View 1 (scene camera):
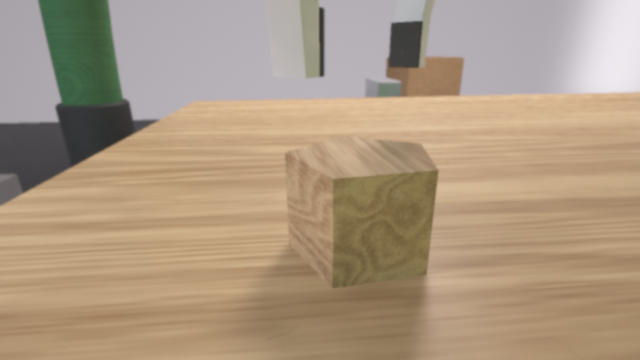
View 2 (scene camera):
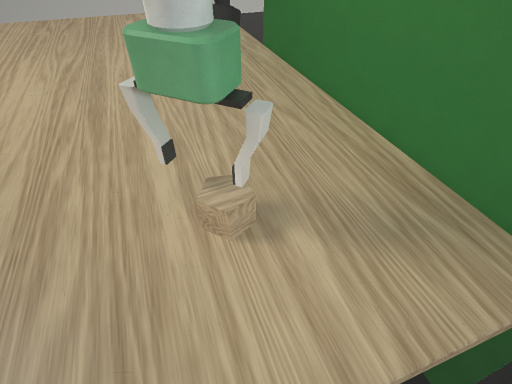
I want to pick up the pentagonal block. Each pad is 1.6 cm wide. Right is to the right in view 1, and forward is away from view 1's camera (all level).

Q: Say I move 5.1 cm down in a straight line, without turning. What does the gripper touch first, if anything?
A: The pentagonal block
